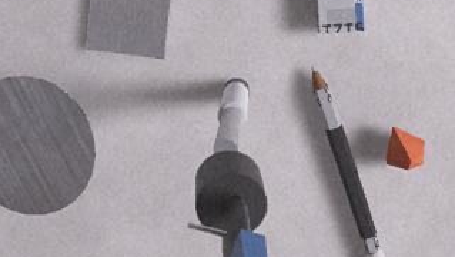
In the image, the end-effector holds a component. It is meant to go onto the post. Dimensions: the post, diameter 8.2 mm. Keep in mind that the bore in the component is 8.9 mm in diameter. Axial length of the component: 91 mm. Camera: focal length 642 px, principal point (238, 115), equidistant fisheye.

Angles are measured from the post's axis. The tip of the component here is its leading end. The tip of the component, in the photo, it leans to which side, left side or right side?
left
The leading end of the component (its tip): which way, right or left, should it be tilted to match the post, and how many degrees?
Right, 7°
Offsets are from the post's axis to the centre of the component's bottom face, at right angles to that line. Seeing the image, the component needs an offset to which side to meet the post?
The left
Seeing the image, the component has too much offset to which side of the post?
The right
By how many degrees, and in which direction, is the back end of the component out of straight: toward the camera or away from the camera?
4°, away from the camera
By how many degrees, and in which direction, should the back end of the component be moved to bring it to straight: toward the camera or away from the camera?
4°, toward the camera
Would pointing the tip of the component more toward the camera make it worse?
Yes
